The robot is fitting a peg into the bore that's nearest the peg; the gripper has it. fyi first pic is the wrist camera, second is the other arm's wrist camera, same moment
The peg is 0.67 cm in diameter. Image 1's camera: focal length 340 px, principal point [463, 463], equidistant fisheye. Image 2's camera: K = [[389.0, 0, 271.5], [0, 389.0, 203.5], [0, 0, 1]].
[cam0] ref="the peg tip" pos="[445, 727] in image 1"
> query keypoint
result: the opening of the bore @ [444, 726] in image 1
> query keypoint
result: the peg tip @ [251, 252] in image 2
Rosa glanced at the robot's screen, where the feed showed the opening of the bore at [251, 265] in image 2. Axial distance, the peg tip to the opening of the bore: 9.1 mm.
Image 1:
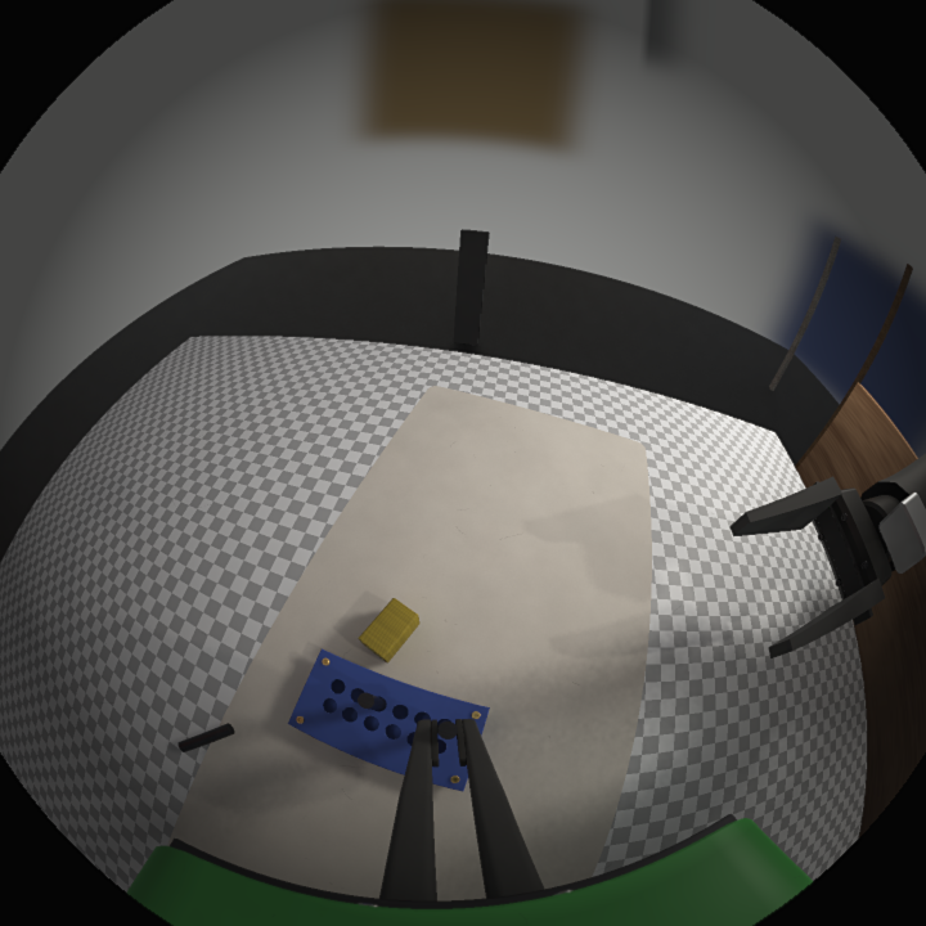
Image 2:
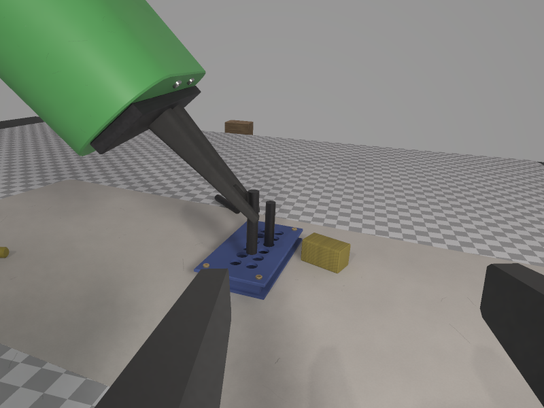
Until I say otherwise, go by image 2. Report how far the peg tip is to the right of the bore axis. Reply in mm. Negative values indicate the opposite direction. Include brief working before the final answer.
Tip at [251, 252], bore at [251, 265]
Gap along the axis ≈ 9.1 mm
Pushed straight in, it lands at [251, 265]
Its miss has a component of 0.4 px to the left
Scale that way ≈ 1.61 px/mm
Offset = 0.4 / 1.61 = 0.2 mm
Answer: -0.2
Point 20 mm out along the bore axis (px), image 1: [445, 727]
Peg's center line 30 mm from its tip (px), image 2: [253, 206]
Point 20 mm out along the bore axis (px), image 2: [252, 236]
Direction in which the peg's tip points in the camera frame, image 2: [-0.05, 0.94, 0.34]
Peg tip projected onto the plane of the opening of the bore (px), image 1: [445, 726]
